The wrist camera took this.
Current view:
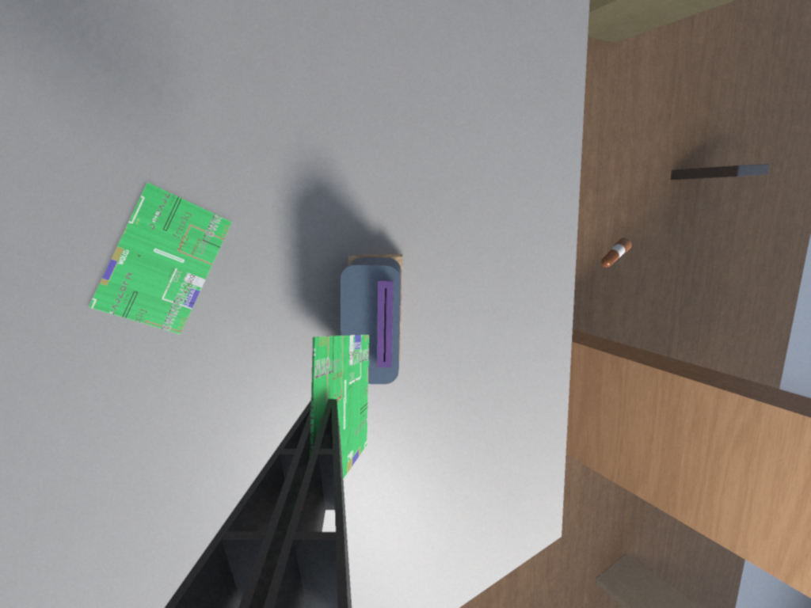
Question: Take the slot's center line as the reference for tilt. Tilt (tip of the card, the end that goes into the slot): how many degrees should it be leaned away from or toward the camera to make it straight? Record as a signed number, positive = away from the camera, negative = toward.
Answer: -15°
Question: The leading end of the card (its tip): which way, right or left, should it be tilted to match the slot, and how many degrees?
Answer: Left, 9°
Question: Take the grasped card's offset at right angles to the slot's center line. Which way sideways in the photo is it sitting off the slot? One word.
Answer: left
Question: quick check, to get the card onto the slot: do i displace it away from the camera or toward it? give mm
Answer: toward the camera, 8.0 mm
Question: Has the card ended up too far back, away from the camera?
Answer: Yes
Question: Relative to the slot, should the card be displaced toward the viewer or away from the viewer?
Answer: Toward the viewer
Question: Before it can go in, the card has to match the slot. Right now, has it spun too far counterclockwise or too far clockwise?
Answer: counterclockwise
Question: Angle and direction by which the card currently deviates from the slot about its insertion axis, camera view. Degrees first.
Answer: 2° counterclockwise
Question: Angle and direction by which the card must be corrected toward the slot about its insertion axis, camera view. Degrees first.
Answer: 2° clockwise
